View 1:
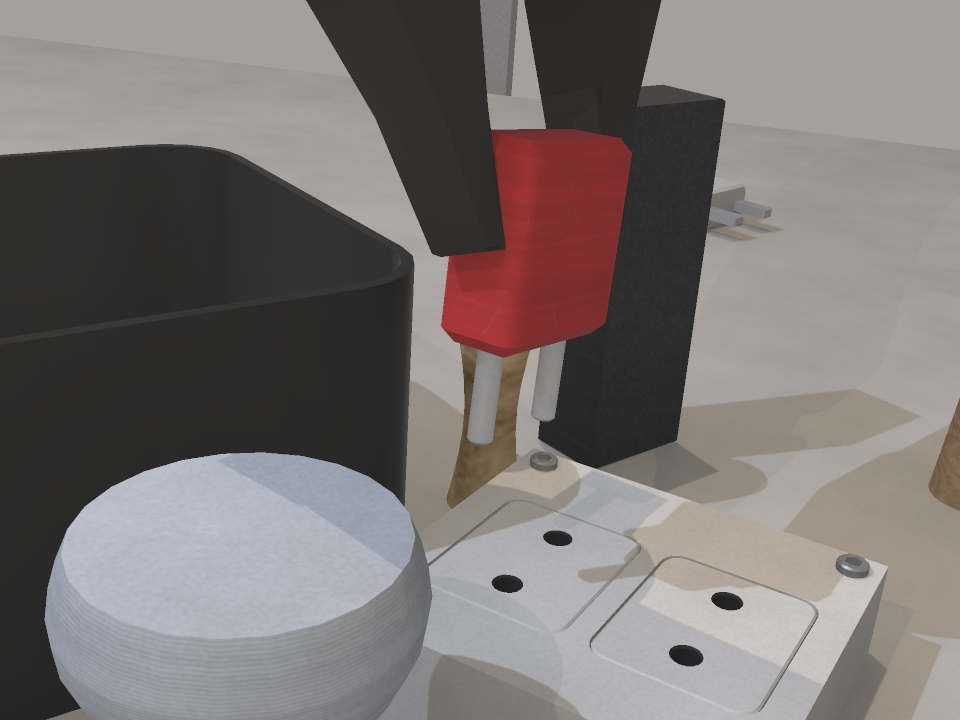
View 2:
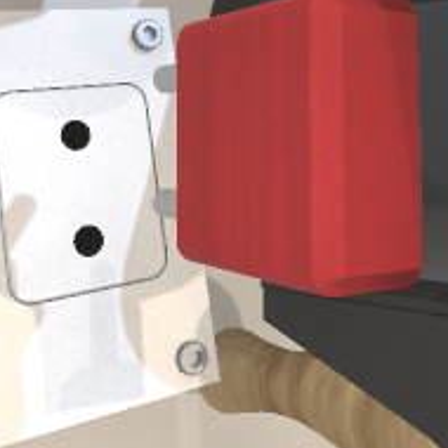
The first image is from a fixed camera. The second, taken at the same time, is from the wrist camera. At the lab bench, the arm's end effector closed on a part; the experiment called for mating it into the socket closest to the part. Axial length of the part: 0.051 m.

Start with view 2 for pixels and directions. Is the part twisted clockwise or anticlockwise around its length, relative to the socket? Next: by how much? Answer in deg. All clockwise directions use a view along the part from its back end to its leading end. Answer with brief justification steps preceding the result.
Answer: Across its leading end, its midline runs from [163, 216] to [164, 66]
Matched to the socket, that would run from [170, 215] to [157, 66]
So it's rolled about 6° clockwise
Answer: 6° clockwise

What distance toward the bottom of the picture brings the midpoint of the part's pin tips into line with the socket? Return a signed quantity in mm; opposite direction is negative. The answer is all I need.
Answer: 4.1

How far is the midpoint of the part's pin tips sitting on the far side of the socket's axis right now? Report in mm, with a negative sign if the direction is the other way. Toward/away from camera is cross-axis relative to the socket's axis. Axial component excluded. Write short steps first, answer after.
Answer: View 2: leading end at [164, 140], socket at [82, 187]
View 1: leading end at [512, 429], socket at [533, 560]
Let g be the gap along the axis, d the offset away from view 2's camera, and s the offset downward in view 2
s ≈ -4.1 mm
In view 2 it looks 13.5 mm out along the axis: 0.34 g + 0.94 d + 0.04 s = 13.5
In view 1 it looks 21.9 mm out along the axis: 0.84 g + 0.18 d + 0.51 s = 21.9
Solving: g = 27.6 mm, d = 4.6 mm
Answer: 4.6

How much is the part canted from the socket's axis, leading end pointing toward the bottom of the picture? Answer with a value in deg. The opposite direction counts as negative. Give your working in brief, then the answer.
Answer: Leading end at [164, 140]
50 mm back along its center line: [376, 139]
If it were straight, that would be at [366, 81]
The difference has a component of 58.9 px toward the bottom of the picture
At about 9.69 px/mm, that's 58.9 / 9.69 = 6.1 mm
Its back end leans asin(6.1 / 50) = 7° that way, so its leading end points toward the top of the picture
Answer: -7
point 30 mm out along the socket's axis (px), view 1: [547, 413]
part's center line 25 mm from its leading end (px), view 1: [531, 290]
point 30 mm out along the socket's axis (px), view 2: [150, 172]
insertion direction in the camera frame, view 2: [-0.52, 0.19, 0.83]
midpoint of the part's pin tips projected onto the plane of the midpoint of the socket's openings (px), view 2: [100, 159]
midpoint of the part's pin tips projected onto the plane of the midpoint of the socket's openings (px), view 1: [501, 563]

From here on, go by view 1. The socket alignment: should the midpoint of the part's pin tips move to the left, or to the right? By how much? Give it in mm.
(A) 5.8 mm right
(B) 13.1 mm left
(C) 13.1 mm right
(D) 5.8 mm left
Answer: A

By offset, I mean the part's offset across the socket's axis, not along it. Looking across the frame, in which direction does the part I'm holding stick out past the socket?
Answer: To the left.
